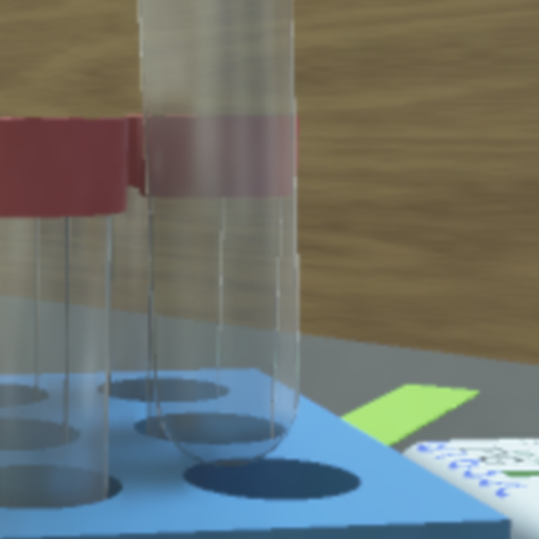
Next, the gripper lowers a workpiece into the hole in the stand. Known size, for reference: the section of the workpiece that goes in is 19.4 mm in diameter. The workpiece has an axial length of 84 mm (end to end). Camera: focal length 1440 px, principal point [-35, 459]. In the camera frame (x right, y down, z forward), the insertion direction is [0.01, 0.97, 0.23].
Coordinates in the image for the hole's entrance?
[271, 477]
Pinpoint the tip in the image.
[228, 463]
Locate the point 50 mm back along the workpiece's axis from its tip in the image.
[217, 88]
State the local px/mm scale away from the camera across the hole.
1.8
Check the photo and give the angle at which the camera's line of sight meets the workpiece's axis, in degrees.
76 degrees
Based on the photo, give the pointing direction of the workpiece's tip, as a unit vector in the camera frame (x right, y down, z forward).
[0.07, 0.97, 0.23]
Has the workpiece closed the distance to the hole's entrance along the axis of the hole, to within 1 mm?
Yes
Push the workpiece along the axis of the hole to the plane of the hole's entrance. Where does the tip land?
[228, 467]
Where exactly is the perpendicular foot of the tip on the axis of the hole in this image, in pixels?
[271, 474]
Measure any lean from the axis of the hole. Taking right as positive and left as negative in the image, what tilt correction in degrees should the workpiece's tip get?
-3°
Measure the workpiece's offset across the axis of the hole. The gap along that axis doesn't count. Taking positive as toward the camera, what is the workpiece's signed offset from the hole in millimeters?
-5 mm
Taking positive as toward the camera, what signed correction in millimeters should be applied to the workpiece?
+5 mm
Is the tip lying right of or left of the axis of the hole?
Left
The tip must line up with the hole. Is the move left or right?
Right
